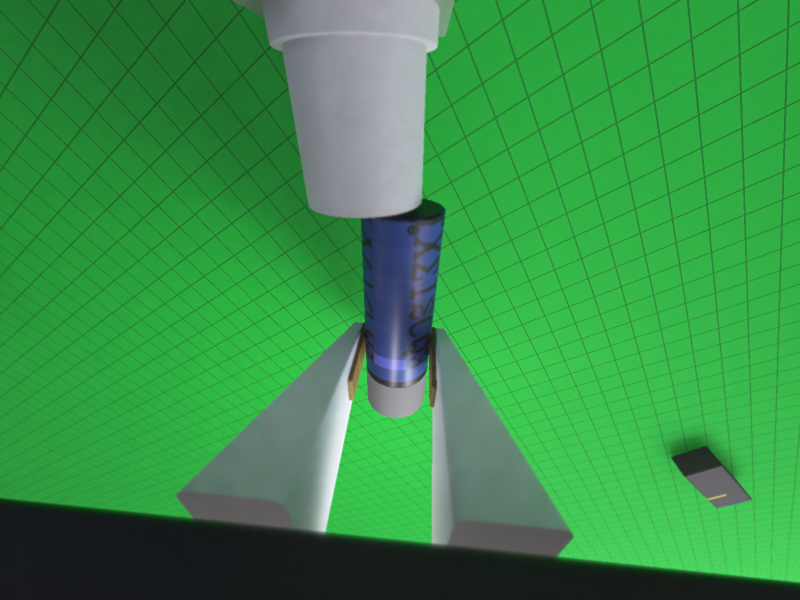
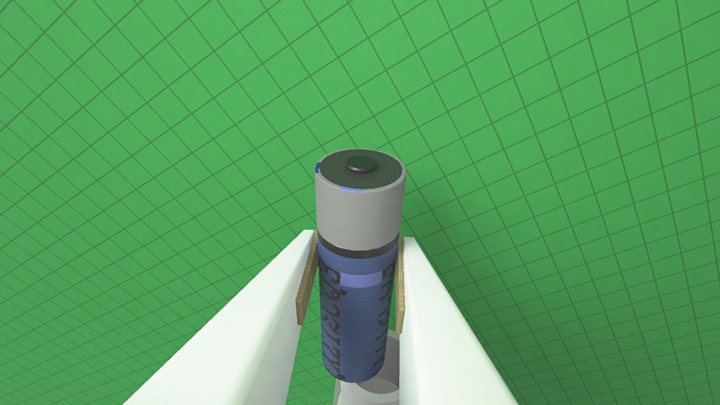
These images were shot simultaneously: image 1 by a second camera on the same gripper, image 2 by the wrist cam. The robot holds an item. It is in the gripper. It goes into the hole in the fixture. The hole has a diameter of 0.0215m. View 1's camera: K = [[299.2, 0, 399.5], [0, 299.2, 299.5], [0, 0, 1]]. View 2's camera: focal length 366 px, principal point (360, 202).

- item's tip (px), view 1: (403, 206)
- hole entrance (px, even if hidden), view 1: (365, 200)
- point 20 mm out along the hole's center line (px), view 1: (370, 273)
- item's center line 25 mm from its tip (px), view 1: (399, 292)
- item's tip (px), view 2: (353, 353)
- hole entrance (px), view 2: (380, 362)
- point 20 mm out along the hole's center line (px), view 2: (381, 322)
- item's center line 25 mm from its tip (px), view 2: (355, 302)
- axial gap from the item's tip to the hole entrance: 2 mm
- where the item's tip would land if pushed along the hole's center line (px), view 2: (353, 356)
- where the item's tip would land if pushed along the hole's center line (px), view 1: (403, 199)
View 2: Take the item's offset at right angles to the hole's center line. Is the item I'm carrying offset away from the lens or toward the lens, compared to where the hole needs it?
It's offset away from the lens.
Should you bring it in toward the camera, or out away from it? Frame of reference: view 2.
In toward the camera
